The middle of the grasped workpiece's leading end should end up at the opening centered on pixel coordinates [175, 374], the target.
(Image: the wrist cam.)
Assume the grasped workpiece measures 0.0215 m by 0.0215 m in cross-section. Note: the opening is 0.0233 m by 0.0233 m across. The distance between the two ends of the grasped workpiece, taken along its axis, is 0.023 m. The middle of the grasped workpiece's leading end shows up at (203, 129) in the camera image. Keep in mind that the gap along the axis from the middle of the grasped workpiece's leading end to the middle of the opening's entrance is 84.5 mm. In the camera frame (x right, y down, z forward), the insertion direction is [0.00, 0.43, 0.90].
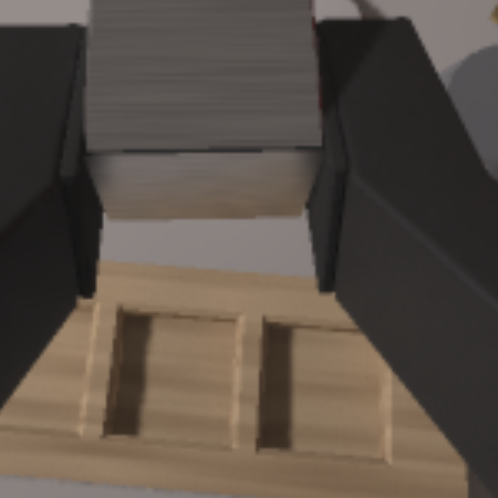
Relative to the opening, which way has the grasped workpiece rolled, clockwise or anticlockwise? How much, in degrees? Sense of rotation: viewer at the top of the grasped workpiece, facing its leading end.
5.7° anticlockwise

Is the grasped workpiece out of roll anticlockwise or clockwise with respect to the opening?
Anticlockwise

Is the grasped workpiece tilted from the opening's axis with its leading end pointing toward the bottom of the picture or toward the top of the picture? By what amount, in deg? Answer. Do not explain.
0.0°

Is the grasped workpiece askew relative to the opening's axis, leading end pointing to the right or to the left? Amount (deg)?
0.0°

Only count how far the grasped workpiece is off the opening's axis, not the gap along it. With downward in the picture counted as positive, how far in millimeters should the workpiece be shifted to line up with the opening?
+19 mm

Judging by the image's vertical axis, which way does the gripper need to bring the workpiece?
Down
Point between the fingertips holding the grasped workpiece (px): (202, 85)
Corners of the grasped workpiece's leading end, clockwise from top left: (113, 49), (288, 46), (300, 218), (109, 221)
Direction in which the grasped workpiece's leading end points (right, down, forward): [0.00, 0.43, 0.90]
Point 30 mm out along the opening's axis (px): (168, 356)
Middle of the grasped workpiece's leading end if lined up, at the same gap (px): (148, 298)
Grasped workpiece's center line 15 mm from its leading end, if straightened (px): (202, 77)
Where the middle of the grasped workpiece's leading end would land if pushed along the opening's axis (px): (204, 275)
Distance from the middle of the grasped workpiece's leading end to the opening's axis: 20 mm
